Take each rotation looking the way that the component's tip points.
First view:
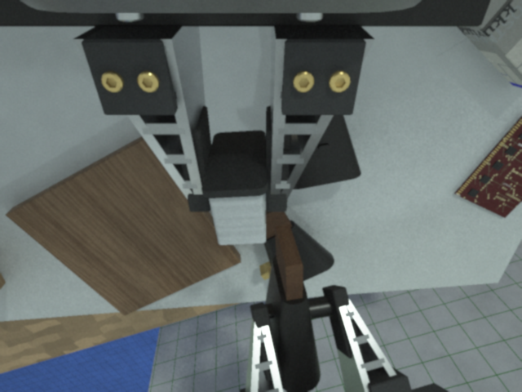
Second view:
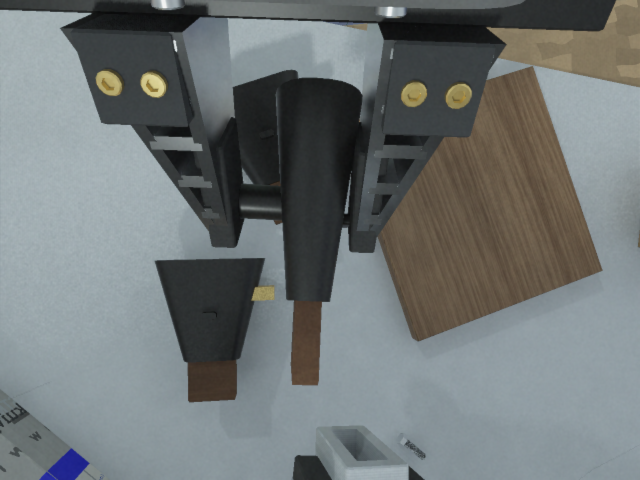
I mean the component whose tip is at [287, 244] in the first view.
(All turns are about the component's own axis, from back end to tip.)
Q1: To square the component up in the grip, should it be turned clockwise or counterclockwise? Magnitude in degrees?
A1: 5° clockwise
